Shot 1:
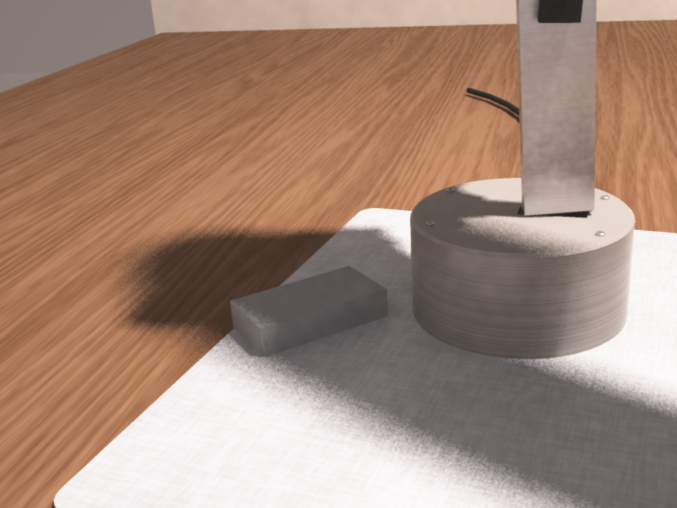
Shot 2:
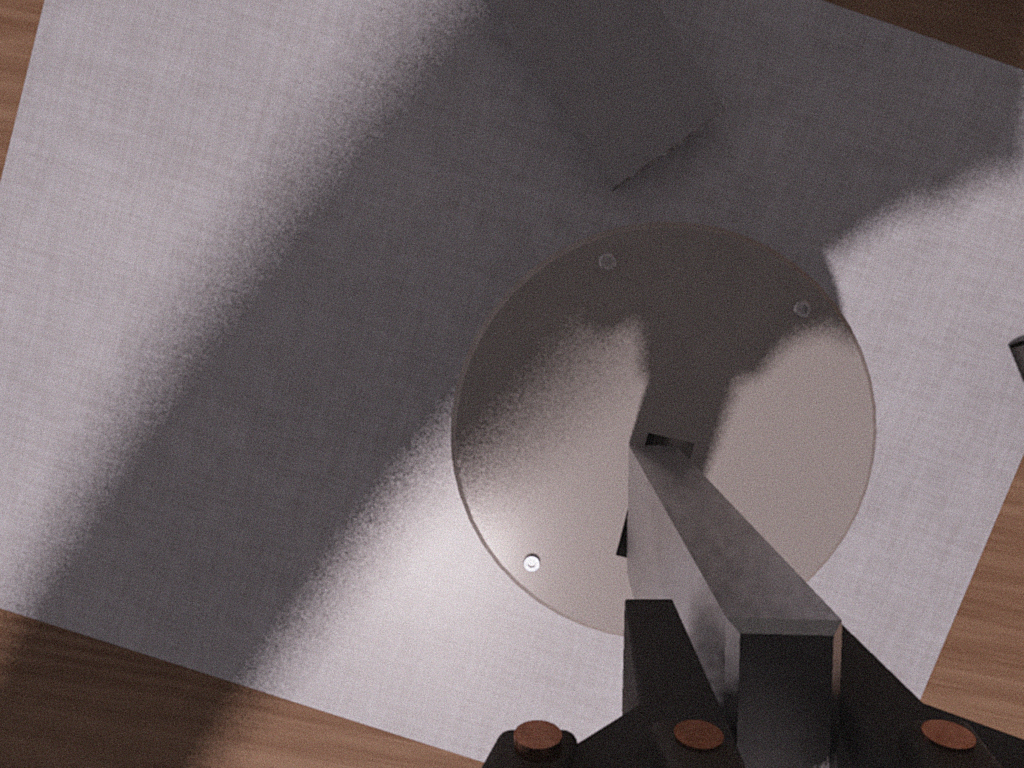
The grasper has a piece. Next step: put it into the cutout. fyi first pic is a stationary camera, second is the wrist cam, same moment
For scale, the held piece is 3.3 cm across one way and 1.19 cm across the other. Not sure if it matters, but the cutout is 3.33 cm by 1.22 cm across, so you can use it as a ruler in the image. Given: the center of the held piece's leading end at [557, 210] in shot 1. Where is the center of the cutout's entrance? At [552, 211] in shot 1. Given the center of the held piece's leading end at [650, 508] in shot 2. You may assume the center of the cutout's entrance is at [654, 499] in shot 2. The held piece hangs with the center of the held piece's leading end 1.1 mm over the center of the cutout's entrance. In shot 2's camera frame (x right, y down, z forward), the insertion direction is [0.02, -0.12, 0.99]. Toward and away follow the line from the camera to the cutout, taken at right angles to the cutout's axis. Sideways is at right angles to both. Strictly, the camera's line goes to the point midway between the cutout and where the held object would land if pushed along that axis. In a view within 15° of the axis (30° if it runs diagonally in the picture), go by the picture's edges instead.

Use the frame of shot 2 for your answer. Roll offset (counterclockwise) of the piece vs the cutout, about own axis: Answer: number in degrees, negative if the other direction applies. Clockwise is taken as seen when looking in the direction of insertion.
+13

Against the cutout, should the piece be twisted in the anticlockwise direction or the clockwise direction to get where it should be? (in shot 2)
clockwise

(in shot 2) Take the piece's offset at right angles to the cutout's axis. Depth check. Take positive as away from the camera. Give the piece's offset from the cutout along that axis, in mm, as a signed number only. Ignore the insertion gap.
+1

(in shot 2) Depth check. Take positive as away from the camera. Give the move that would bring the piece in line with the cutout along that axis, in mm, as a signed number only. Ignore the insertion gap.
-1

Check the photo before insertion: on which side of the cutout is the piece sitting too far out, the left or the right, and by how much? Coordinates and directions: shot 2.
The left, 2 mm

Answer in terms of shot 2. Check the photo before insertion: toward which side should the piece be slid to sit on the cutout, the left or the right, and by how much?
The right, 2 mm

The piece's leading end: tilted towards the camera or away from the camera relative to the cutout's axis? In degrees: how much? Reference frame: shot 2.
Away, 4°

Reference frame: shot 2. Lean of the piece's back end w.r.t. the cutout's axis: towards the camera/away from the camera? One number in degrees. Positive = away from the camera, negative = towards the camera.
-4

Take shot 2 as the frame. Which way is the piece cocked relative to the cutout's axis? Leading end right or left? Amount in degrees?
Right, 1°

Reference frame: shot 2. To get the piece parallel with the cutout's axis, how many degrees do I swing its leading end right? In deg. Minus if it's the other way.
-1
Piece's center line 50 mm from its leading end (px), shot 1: [556, 111]
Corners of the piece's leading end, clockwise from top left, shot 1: [524, 209], [587, 204], [591, 211], [526, 216]
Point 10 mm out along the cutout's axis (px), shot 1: [553, 192]
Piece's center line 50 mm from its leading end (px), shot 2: [679, 567]
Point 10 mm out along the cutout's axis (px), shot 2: [660, 510]
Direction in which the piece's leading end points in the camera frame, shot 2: [0.06, -0.07, 1.00]
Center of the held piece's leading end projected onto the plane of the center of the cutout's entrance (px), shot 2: [650, 507]
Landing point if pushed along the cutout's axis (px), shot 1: [557, 212]
